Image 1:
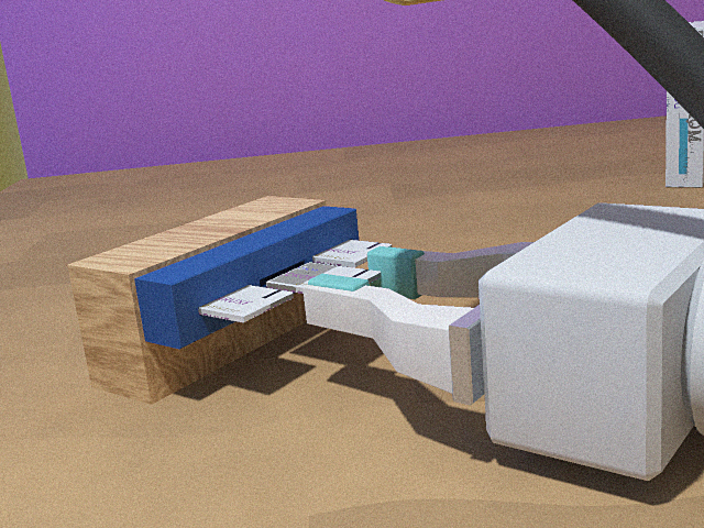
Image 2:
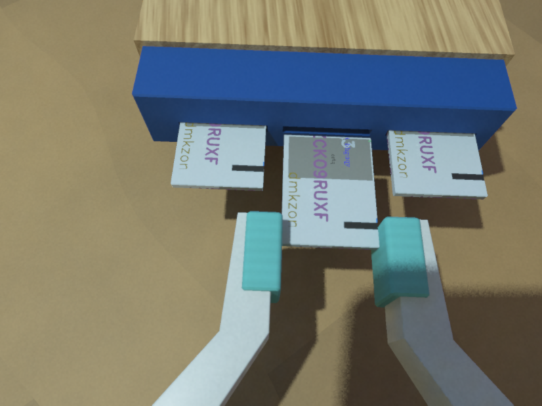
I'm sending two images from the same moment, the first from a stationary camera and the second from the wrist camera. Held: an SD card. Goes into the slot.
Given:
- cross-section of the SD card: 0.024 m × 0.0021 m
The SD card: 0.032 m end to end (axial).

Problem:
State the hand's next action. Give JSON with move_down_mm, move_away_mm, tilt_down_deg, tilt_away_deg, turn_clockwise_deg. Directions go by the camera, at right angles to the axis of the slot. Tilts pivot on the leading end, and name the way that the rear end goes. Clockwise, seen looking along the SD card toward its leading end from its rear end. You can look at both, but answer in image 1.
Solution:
{"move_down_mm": -0.2, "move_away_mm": -0.1, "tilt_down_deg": 0, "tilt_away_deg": 0, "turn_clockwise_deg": 0}
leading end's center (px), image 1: (288, 274)
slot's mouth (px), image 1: (283, 273)
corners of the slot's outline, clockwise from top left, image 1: (259, 279), (304, 259), (305, 267), (260, 288)
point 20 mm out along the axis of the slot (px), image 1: (327, 279)
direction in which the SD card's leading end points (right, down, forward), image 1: [-0.80, -0.10, 0.59]
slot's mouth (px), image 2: (326, 131)
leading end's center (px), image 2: (326, 138)
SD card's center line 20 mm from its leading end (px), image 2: (328, 202)
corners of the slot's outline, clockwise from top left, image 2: (282, 126), (372, 129), (369, 135), (282, 132)
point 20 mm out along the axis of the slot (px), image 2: (328, 194)
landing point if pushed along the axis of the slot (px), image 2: (326, 131)
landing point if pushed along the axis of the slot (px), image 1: (283, 274)

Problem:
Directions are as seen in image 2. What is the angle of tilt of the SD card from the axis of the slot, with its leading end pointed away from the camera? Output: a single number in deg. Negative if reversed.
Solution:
0.0

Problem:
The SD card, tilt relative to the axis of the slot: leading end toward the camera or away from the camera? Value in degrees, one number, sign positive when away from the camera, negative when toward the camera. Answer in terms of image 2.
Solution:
0.0
